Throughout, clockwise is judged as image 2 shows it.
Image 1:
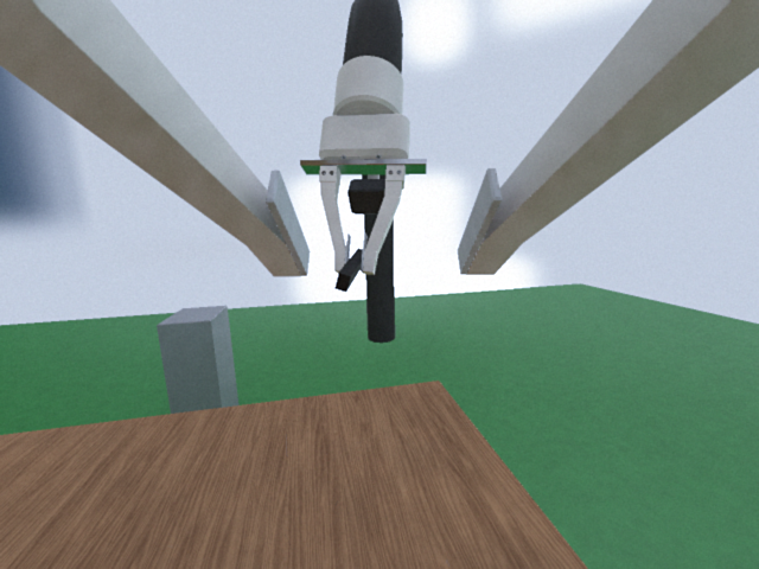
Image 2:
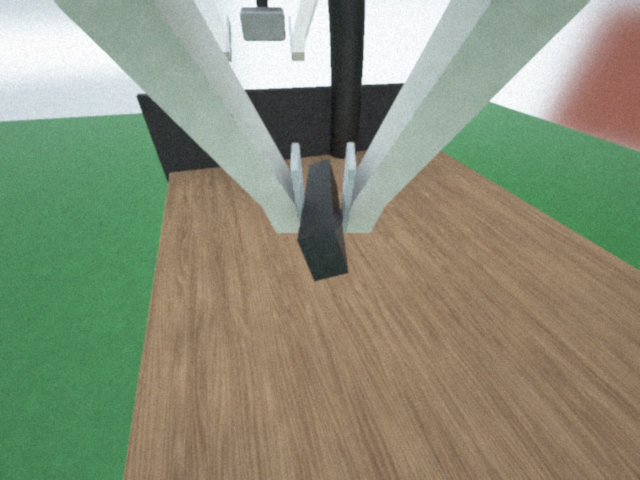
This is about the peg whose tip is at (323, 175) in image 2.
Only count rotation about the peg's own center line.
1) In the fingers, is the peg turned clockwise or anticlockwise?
anticlockwise
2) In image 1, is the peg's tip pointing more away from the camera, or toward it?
toward
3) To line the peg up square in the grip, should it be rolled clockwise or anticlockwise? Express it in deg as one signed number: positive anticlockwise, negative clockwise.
-17
